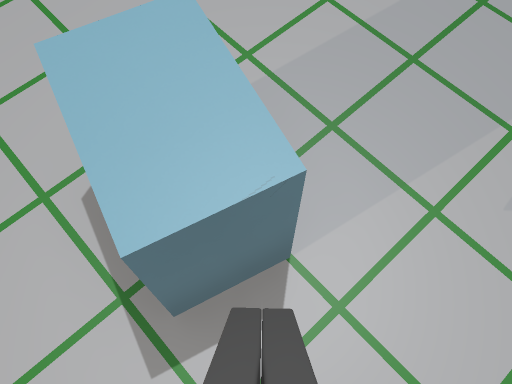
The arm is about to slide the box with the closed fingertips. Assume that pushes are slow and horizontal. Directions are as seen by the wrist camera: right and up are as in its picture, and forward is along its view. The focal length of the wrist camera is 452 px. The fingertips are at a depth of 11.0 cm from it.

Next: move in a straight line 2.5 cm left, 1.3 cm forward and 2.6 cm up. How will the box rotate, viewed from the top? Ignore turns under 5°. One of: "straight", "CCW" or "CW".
CW

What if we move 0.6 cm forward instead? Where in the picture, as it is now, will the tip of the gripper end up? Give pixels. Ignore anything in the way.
(261, 331)

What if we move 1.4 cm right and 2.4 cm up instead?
(320, 240)

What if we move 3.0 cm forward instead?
(260, 307)
